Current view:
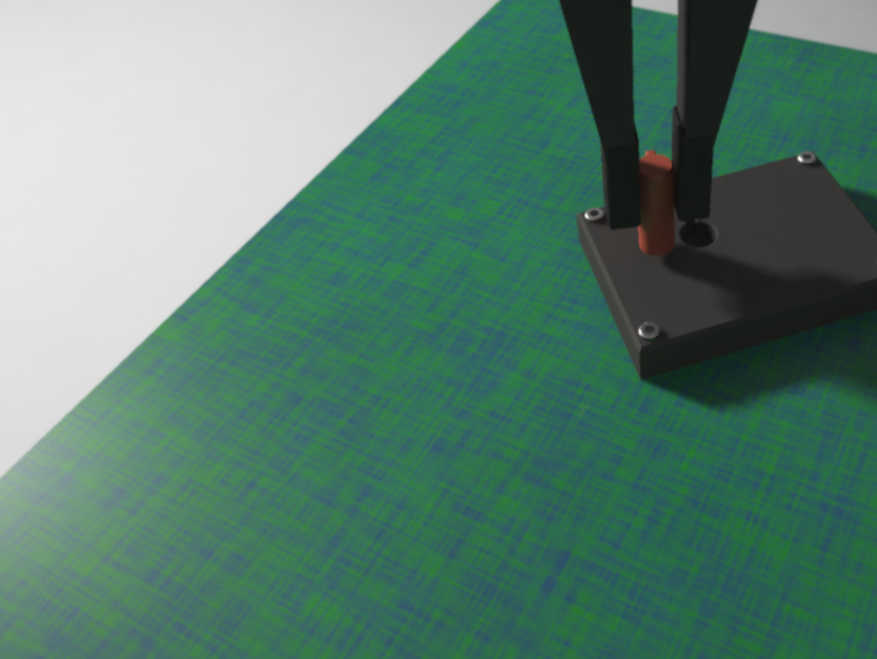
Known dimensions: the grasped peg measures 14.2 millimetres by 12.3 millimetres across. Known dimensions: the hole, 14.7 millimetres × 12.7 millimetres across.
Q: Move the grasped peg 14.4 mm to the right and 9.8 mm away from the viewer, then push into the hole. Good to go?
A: No. Twist the grasped peg 11 deg anticlockwise, as seen from its back end. Then make that move, and push it straight in.
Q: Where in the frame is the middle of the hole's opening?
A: [698, 233]
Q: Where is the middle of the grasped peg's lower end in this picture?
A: [657, 244]
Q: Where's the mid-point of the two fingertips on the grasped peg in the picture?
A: [656, 208]
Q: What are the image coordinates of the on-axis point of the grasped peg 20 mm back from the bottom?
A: [655, 200]
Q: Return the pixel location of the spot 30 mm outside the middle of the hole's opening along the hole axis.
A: [700, 168]
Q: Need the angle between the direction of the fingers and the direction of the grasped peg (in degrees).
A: 4
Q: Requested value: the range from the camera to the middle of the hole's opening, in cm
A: 31.9 cm
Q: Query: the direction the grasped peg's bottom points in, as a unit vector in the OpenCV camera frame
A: [0.08, 0.72, 0.69]
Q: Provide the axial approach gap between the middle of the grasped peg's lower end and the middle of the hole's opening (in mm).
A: 4.3
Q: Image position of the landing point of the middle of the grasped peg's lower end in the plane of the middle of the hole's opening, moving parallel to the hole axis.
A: [657, 253]
